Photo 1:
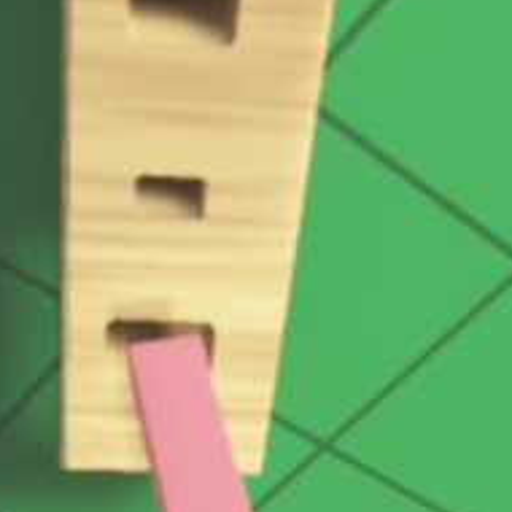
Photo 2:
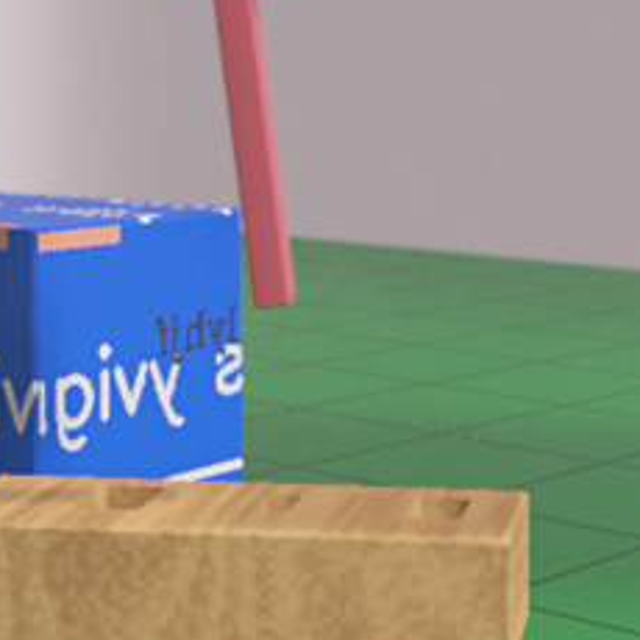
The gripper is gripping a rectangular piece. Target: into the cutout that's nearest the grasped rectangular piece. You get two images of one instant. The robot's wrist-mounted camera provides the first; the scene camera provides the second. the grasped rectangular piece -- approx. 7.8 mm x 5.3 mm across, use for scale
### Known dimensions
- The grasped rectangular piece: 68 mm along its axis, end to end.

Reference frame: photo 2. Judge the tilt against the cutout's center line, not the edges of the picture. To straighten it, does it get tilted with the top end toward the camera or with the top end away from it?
Top away
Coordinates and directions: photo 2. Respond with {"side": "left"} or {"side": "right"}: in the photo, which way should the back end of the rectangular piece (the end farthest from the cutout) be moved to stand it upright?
{"side": "right"}
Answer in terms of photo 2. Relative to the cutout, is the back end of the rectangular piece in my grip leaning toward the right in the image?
No
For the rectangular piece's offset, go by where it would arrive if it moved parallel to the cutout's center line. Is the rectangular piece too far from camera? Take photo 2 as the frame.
Yes
